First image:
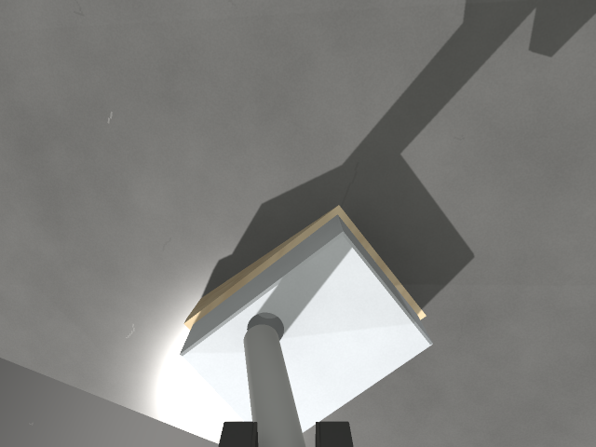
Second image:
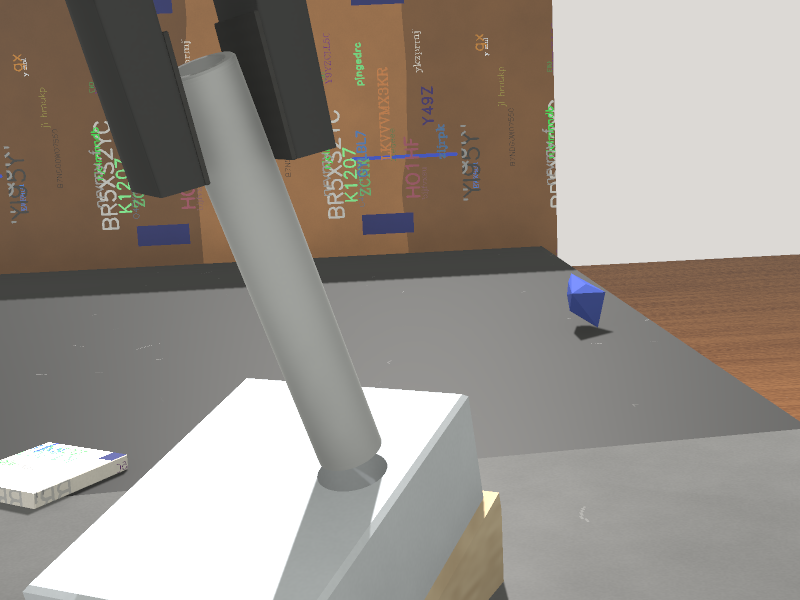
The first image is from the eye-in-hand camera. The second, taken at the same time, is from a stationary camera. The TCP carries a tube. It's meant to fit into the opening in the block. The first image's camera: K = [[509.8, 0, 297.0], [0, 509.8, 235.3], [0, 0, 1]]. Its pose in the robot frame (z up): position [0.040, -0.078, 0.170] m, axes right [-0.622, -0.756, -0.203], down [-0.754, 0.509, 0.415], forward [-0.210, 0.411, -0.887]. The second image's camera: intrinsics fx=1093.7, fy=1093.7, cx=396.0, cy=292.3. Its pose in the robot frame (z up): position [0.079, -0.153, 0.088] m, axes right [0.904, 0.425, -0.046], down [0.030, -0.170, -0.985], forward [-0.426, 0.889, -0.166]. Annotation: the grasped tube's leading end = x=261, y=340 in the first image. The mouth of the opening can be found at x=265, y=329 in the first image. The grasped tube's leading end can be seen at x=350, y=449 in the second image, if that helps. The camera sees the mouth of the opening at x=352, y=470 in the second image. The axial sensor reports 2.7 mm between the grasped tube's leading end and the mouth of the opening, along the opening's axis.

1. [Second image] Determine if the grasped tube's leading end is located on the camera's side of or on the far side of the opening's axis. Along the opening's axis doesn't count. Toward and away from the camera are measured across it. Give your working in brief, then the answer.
The second image: tip at x=350, y=449, opening at x=352, y=470
The first image: tip at x=261, y=340, opening at x=265, y=329
Let g be the gap along the axis, d the offset away from the second image's camera, and s the offset to the right in the second image
s ≈ 0.4 mm
In the second image it looks 4.1 mm out along the axis: 0.85 g + 0.53 d = 4.1
In the first image it looks 4.1 mm out along the axis: 0.44 g + 0.88 d - 0.18 s = 4.1
Solving: g = 2.7 mm, d = 3.4 mm
Final answer: far side
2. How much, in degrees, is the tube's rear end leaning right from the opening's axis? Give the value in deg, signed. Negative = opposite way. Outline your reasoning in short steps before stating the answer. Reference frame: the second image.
Tip at x=350, y=449
50 mm back along its center line: x=261, y=226
If it were straight, that would be at x=302, y=212
The difference has a component of 42.6 px left
At about 5.62 px/mm, that's 42.6 / 5.62 = 7.6 mm
Its rear end leans asin(7.6 / 50) = 9° that way, so its tip points right
Final answer: -9
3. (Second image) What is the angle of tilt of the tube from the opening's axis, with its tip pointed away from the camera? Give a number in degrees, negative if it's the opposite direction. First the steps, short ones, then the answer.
If it were straight, the tube would be seen about 59° from end-on
It's seen about 58° from end-on
Its rear end leans 59 - 58 = 1° towards the camera, so its tip points away from the camera
Final answer: 1
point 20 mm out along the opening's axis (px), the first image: x=262, y=356
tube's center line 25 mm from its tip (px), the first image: x=267, y=377
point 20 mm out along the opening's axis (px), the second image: x=334, y=381
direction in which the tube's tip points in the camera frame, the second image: [0.30, 0.85, 0.43]
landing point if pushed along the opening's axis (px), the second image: x=352, y=461
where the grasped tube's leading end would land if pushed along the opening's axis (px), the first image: x=261, y=337
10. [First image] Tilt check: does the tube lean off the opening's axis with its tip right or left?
left
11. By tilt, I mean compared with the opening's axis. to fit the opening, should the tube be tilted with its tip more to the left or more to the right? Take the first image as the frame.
right
